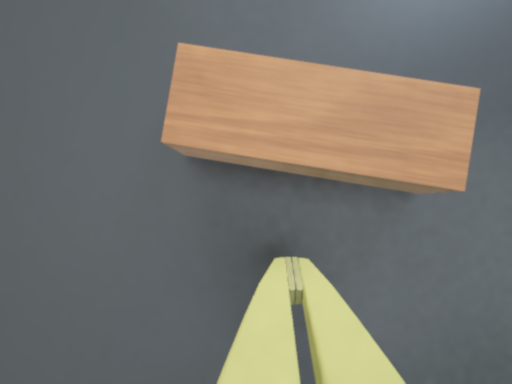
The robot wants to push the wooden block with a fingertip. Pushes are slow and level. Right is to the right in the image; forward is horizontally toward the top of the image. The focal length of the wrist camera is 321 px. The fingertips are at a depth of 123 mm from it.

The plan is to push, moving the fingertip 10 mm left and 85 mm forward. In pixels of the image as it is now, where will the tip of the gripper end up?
[265, 45]

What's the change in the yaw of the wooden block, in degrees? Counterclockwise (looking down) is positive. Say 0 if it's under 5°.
-41

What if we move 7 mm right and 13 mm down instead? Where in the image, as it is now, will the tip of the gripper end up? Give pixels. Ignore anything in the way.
[303, 258]

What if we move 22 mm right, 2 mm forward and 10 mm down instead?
[342, 254]
